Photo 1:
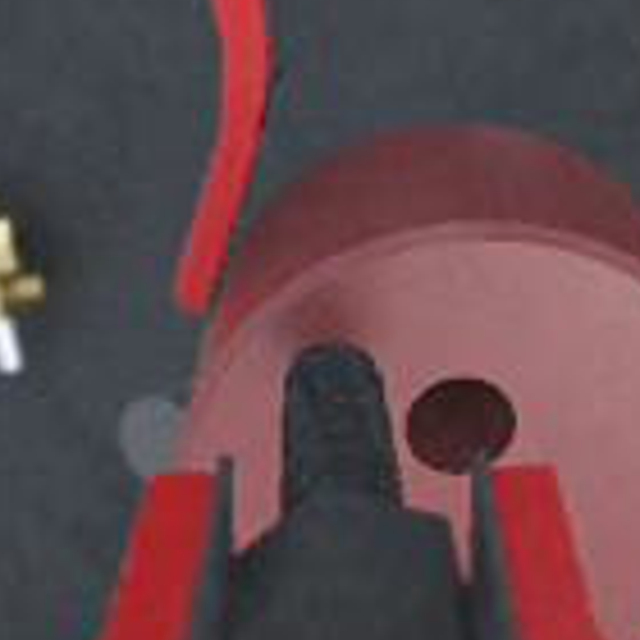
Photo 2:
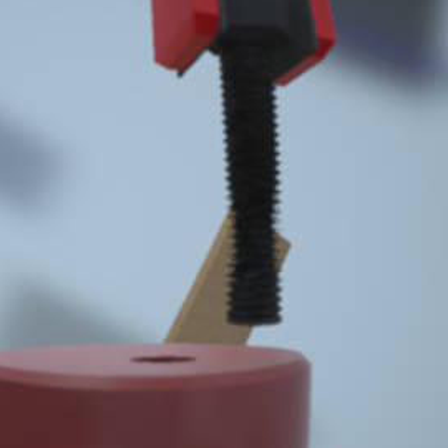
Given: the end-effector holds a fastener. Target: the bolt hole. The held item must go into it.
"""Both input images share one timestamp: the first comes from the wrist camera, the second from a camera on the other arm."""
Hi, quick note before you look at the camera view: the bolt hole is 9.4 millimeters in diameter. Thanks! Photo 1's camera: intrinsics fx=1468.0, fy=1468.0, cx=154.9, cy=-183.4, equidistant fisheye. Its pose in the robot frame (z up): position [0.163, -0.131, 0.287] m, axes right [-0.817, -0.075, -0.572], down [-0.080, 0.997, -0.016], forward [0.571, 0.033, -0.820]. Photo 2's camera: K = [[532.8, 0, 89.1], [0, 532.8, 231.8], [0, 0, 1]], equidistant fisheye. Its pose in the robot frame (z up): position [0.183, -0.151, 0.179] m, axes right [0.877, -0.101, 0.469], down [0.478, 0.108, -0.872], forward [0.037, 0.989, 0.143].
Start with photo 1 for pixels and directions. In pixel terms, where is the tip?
(333, 384)
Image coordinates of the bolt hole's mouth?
(460, 426)
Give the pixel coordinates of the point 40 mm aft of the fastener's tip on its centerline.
(349, 610)
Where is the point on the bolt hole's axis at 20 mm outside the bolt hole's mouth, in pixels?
(478, 547)
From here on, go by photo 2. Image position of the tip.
(254, 322)
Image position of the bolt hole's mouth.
(163, 359)
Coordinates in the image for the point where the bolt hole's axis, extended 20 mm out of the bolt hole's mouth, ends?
(162, 216)
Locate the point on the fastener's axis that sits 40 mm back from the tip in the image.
(243, 32)
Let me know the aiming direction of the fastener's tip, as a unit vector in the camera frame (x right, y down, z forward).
[0.01, 1.00, -0.01]
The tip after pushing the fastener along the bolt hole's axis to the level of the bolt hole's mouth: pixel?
(254, 359)
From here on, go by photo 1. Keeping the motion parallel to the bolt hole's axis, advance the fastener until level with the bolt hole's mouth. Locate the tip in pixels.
(333, 359)
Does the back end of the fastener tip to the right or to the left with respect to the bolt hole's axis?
right
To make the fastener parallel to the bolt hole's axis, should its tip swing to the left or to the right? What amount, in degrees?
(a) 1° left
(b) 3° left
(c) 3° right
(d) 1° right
c
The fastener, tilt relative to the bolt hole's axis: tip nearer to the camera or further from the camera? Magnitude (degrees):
further, 7°
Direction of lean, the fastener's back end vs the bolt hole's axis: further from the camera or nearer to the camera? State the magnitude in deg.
nearer, 7°
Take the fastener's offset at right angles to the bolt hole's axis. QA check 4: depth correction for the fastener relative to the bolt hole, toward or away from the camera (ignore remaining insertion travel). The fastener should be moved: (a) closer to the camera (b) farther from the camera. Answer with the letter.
b
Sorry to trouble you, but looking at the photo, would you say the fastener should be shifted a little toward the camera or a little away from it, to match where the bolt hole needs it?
away
